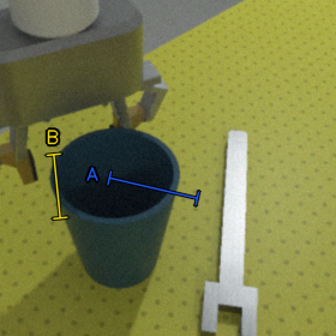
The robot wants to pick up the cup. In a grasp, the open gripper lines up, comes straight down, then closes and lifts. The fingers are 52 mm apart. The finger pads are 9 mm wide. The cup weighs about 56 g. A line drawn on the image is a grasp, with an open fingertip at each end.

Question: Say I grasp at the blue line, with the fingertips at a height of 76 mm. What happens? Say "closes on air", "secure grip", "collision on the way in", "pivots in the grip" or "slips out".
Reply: secure grip
